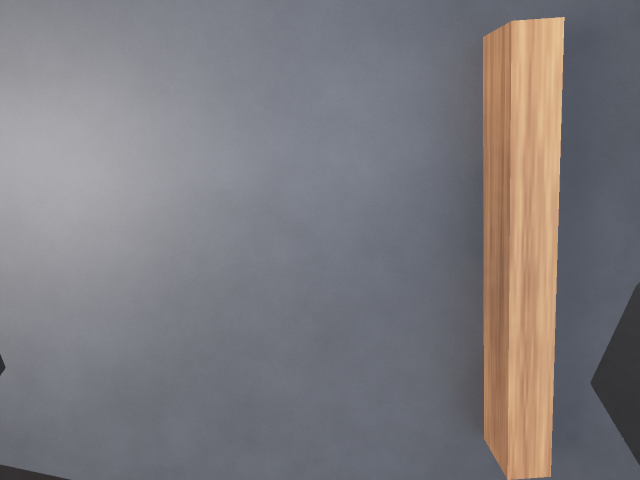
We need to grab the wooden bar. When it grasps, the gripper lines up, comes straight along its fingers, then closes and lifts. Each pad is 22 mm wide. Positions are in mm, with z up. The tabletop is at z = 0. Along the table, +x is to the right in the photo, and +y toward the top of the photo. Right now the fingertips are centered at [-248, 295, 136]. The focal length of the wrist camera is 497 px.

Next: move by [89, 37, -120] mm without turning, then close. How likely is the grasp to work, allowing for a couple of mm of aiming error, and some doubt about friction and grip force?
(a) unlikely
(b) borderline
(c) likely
c
